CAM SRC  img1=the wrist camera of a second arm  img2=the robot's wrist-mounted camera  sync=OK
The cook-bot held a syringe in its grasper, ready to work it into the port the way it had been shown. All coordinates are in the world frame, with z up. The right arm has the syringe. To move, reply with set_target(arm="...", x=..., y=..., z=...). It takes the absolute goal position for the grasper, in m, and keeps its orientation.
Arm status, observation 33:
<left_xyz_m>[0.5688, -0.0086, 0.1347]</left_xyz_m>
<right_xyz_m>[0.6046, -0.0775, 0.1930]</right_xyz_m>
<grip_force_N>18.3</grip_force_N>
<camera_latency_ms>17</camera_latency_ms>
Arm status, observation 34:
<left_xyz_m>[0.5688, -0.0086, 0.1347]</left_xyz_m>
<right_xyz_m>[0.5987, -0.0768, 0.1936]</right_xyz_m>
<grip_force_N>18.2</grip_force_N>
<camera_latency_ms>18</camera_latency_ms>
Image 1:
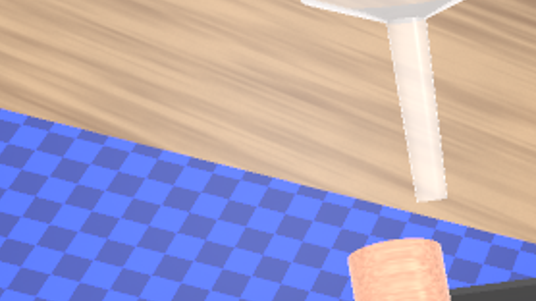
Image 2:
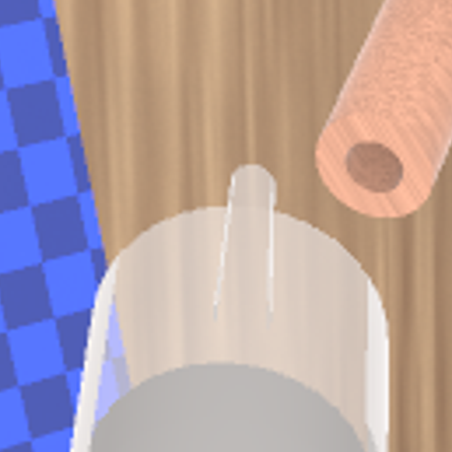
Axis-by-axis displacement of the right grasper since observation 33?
[-0.0059, 0.0007, 0.0006]

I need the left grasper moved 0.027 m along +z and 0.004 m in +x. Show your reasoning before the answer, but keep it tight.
Now at [0.5688, -0.0086, 0.1347]
Move by [0.0040, 0.0000, 0.0270]
x: 0.5688 + 0.0040 = 0.5728
y: -0.0086 + 0.0000 = -0.0086
z: 0.1347 + 0.0270 = 0.1617
Answer: set_target(arm="left", x=0.5728, y=-0.0086, z=0.1617)
